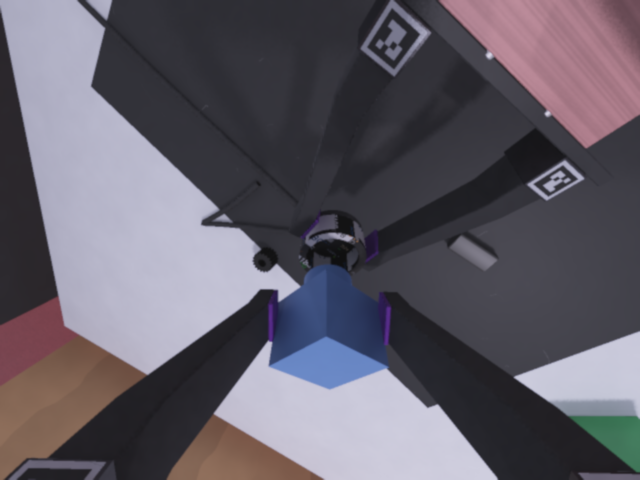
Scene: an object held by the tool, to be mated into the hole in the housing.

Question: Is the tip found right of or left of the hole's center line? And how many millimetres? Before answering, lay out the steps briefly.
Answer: Tip at [327, 279], hole at [332, 258]
Gap along the axis ≈ 11.8 mm
Pushed straight in, it lands at [327, 265]
Its miss has a component of 5.1 px left
Scale that way ≈ 1.55 px/mm
Offset = 5.1 / 1.55 = 3.3 mm
So: 3.3 mm left
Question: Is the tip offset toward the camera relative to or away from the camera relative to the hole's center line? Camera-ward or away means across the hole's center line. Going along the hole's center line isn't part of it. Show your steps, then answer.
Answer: Tip at [327, 279], hole at [332, 258]
Gap along the axis ≈ 11.8 mm
Pushed straight in, it lands at [327, 265]
Its miss has a component of 7.0 px away from the camera
Scale that way ≈ 1.07 px/mm
Offset = 7.0 / 1.07 = 6.5 mm
So: Away
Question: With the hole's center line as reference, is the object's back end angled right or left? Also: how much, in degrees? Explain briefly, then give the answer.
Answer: Tip at [327, 279]
50 mm back along its center line: [328, 359]
If it were straight, that would be at [328, 359]
The difference has a component of 0.0 px right
At about 2.06 px/mm, that's 0.0 / 2.06 = 0.0 mm
Its back end leans asin(0.0 / 50) = 0° that way
So: 0 degrees
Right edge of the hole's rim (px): [358, 258]
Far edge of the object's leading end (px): [328, 293]
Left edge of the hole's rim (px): [306, 258]
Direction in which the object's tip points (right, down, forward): [0.02, -0.67, 0.74]
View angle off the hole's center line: 46 degrees
